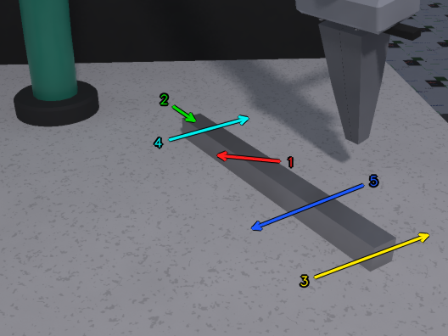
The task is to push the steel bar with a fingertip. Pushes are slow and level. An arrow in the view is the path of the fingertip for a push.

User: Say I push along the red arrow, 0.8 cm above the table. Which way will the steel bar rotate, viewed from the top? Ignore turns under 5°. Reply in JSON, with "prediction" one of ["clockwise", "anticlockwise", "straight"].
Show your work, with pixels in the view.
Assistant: The push goes from (279, 161) to (218, 155).
In the view, it goes mostly left.
The center of mass is at (268, 177).
The push's line passes above the center of mass.
Pushing left, above the center of mass, turns it counterclockwise.
Answer: {"prediction": "anticlockwise"}
